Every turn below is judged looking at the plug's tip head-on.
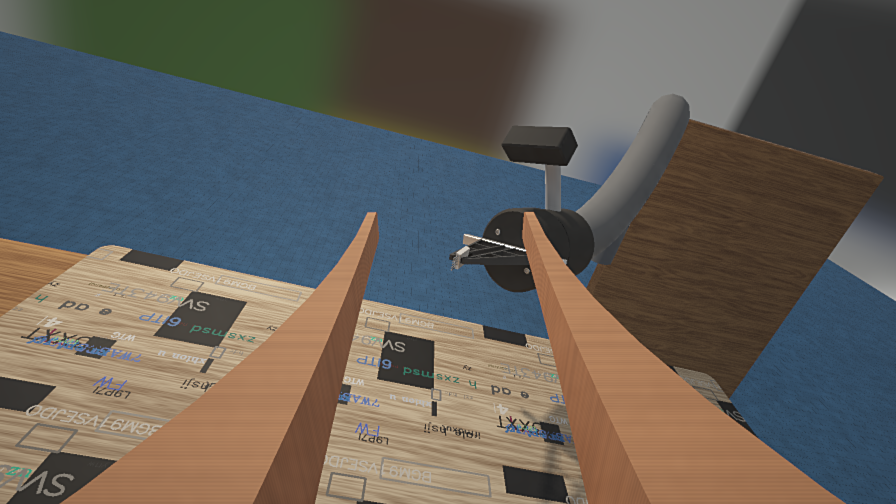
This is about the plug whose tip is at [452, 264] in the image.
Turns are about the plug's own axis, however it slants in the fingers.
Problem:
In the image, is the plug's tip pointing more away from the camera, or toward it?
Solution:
Toward

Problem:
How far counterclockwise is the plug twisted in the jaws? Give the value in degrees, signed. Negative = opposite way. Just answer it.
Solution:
-18
